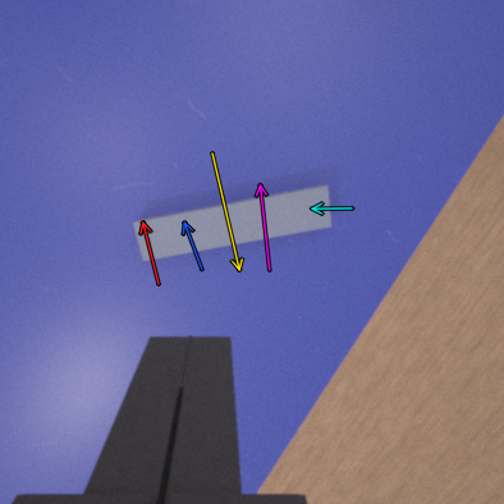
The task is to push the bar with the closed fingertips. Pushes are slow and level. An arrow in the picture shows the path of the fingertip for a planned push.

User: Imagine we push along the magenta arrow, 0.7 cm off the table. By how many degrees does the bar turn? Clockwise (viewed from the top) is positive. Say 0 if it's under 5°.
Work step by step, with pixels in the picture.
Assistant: The push goes from [269, 270] to [260, 185].
In the picture, it goes mostly up.
The center of mass is at [232, 223].
The push's line passes right of the center of mass.
Pushing up, right of the center of mass, turns it counterclockwise.
Answer: -32
